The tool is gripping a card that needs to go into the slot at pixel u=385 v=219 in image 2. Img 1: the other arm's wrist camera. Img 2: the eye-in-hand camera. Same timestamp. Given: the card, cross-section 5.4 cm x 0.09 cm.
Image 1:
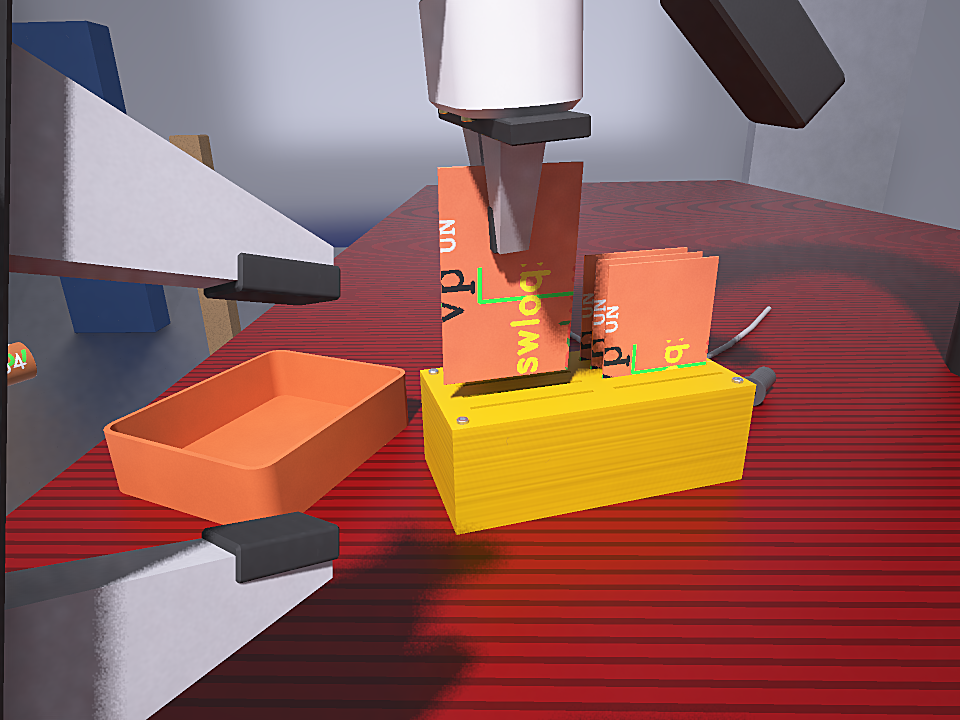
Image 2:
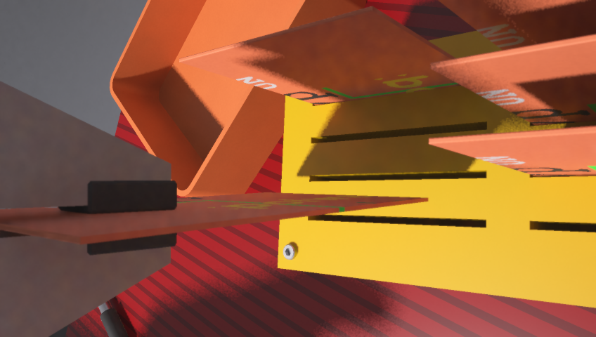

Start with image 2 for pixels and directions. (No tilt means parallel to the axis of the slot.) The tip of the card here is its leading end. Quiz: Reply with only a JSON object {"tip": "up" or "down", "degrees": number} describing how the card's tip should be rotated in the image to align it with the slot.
{"tip": "down", "degrees": 6}

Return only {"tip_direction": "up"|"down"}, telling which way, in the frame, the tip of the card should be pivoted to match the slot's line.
{"tip_direction": "down"}

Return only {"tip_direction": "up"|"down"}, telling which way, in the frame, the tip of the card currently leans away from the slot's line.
{"tip_direction": "up"}

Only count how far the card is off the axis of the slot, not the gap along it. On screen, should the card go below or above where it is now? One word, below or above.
below

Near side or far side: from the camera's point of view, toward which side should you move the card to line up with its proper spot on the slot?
Near side

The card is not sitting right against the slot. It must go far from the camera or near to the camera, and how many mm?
Near to the camera, by 10.0 mm.
